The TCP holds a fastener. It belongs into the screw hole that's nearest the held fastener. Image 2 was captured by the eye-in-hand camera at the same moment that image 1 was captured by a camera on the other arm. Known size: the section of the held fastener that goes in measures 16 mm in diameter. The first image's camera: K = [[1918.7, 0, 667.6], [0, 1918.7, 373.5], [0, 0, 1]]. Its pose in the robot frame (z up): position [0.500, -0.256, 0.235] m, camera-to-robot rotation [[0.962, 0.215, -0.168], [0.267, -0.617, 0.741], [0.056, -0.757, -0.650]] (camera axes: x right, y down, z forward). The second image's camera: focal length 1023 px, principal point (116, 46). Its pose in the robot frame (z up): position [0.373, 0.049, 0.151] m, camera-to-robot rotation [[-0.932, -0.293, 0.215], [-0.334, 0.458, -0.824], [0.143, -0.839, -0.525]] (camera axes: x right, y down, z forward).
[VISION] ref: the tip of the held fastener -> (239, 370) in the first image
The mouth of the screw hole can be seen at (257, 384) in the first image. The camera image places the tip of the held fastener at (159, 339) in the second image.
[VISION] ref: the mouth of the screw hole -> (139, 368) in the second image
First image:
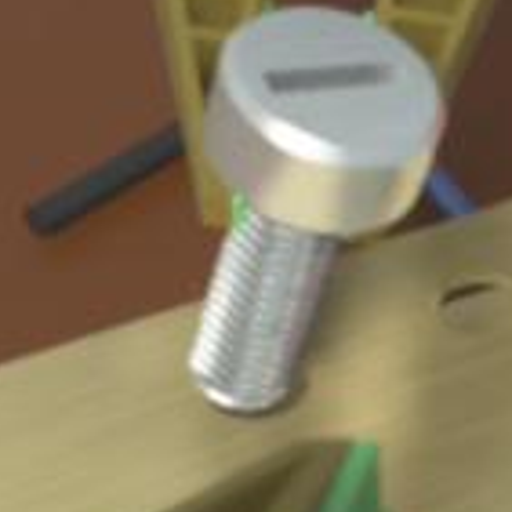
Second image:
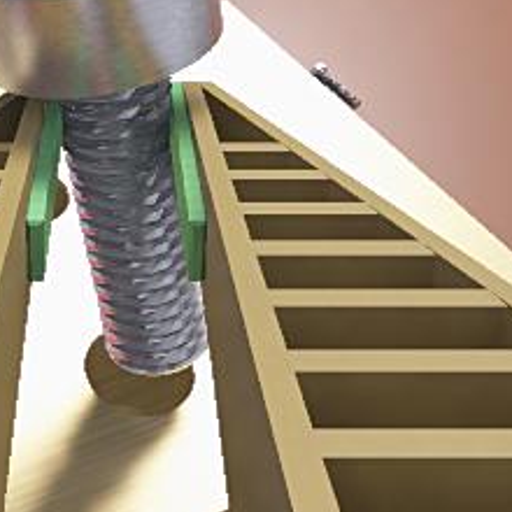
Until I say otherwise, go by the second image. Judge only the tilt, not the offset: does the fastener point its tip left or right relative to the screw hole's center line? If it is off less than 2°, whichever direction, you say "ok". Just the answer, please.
right
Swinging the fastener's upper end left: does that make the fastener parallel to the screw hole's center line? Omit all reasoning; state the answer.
no
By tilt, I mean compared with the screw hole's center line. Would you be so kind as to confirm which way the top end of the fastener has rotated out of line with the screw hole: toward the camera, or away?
Away
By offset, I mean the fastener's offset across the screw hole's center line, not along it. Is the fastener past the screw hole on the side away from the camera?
Yes
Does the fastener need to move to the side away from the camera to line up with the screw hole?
No
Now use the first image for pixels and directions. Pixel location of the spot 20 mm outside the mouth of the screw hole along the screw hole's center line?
(246, 283)
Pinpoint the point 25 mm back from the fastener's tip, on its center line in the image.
(276, 262)
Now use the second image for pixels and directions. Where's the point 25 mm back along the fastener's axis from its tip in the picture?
(131, 193)
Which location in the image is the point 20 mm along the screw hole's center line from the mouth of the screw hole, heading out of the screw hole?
(162, 267)
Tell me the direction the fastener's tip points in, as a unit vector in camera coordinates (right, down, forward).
[0.17, 0.90, 0.41]
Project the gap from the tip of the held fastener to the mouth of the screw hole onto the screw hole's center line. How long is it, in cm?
0.43 cm
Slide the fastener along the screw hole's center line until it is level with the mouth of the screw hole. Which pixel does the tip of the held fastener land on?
(154, 360)
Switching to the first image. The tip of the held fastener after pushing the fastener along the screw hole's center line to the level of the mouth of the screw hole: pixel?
(241, 391)
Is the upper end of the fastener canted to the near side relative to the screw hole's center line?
yes
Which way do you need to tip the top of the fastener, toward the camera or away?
away
